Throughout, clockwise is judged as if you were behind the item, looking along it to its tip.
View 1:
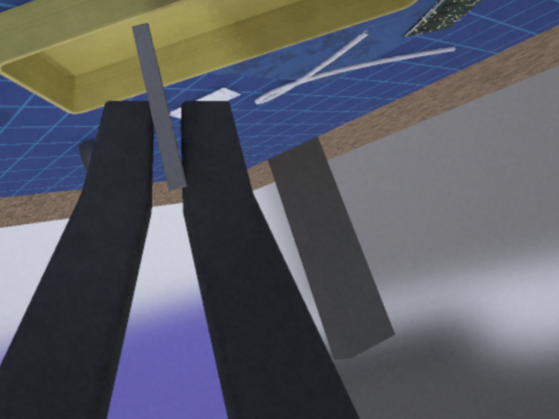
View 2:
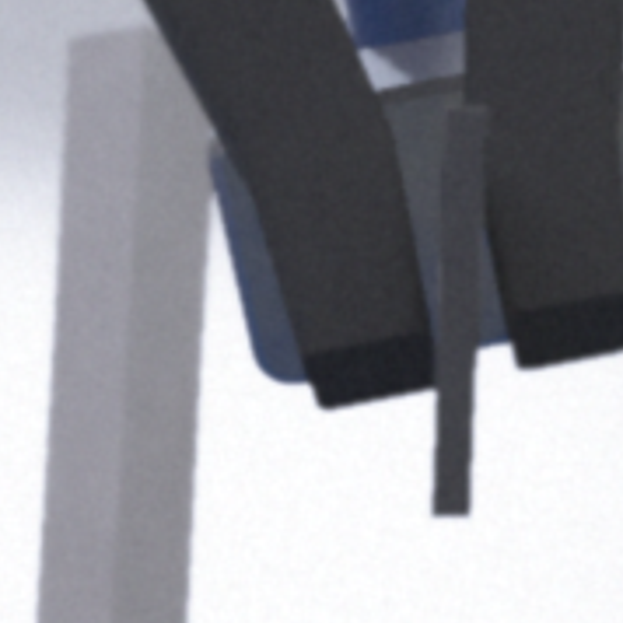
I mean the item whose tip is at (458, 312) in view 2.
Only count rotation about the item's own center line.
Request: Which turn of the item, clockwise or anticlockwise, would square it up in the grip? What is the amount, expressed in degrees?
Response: clockwise, 13°
